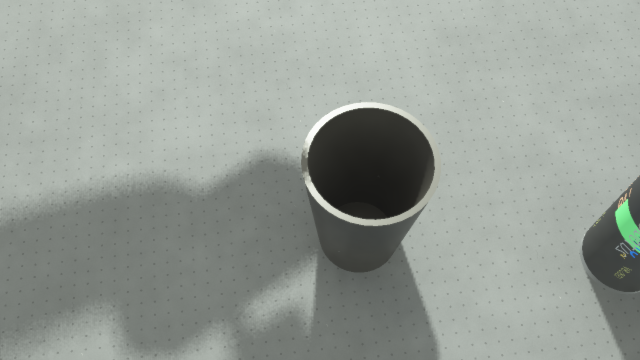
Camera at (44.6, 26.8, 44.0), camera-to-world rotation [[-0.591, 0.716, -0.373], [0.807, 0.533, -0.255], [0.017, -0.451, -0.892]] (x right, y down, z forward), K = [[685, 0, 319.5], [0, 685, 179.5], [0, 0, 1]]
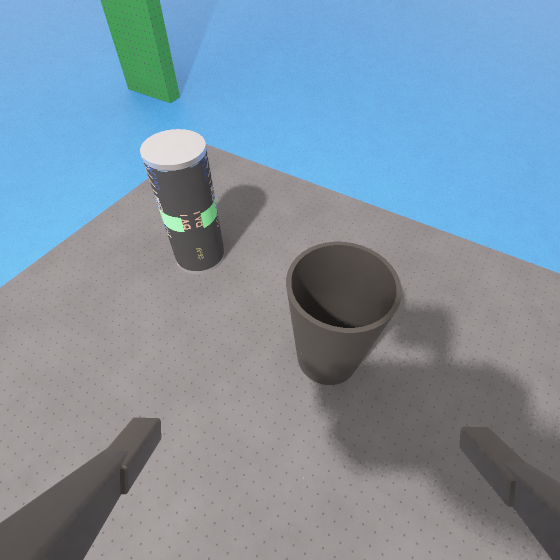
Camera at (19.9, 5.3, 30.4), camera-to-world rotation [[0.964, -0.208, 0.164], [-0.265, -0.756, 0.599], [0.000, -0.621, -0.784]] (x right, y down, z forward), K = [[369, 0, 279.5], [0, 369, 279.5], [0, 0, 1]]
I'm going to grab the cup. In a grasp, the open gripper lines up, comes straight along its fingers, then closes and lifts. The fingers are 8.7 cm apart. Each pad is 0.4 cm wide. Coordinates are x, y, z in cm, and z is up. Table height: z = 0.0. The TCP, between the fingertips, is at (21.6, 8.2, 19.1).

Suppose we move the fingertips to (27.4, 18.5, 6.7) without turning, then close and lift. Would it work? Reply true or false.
true

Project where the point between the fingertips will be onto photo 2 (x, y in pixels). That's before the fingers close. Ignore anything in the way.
(330, 322)

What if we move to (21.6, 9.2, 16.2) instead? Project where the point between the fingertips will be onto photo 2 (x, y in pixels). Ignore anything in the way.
(295, 428)

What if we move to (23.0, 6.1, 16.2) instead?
(364, 511)
